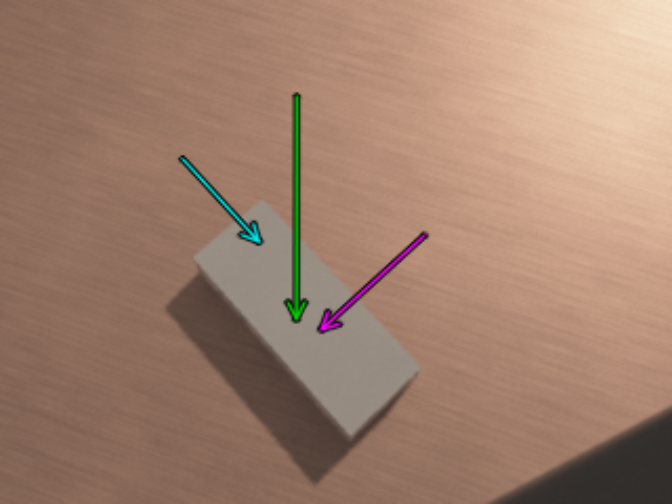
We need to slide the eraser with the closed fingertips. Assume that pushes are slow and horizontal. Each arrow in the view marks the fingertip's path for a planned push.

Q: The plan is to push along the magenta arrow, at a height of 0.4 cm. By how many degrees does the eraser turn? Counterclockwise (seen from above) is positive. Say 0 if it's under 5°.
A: -25
